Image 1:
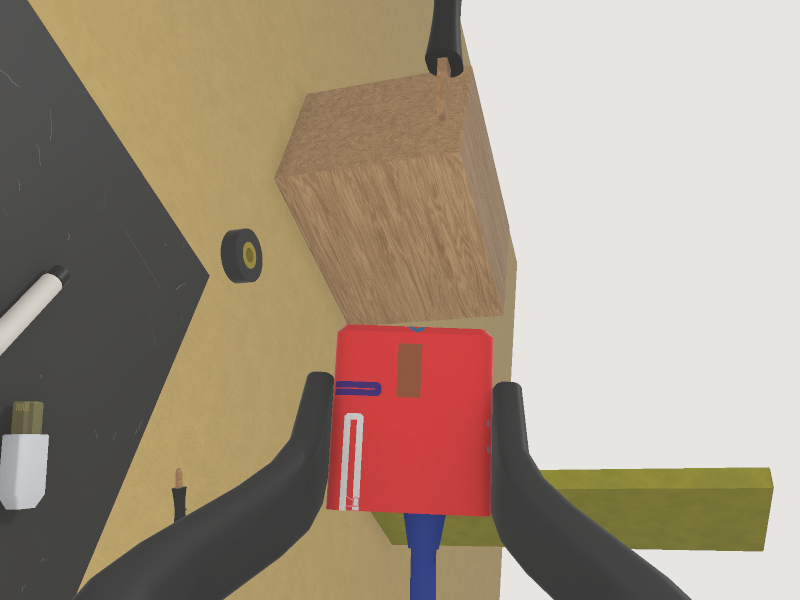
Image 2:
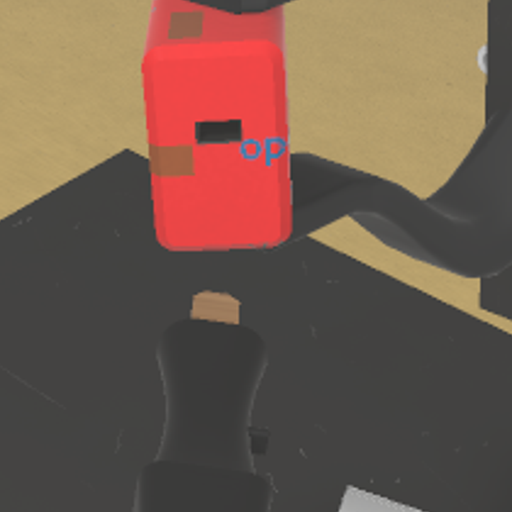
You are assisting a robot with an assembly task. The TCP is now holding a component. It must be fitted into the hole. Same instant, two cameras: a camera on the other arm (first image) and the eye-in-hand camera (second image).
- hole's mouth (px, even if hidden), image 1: (430, 334)
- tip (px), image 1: (441, 118)
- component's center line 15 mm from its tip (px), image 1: (445, 49)
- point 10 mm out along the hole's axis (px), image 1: (432, 282)
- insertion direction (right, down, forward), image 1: [-0.04, 0.97, -0.24]
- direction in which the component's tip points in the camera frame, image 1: [-0.06, 0.97, -0.24]
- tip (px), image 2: (216, 297)
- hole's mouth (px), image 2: (218, 132)
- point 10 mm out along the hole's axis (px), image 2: (216, 166)
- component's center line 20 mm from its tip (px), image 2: (209, 398)
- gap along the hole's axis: 43 mm
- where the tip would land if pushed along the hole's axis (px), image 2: (225, 126)
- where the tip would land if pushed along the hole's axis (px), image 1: (434, 334)

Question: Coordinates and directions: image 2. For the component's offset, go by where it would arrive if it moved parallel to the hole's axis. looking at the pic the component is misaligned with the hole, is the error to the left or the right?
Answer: to the right

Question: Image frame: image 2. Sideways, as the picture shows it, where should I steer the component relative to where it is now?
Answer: Further left

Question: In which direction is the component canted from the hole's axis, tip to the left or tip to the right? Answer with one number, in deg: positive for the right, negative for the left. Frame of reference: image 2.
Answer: 0

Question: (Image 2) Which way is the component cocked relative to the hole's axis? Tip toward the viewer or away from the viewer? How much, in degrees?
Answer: away, 1°

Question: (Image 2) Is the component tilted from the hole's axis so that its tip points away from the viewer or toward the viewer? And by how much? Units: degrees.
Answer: away, 1°

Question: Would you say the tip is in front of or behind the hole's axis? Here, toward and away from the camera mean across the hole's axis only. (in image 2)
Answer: in front

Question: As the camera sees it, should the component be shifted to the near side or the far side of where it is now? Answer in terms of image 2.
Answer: the far side
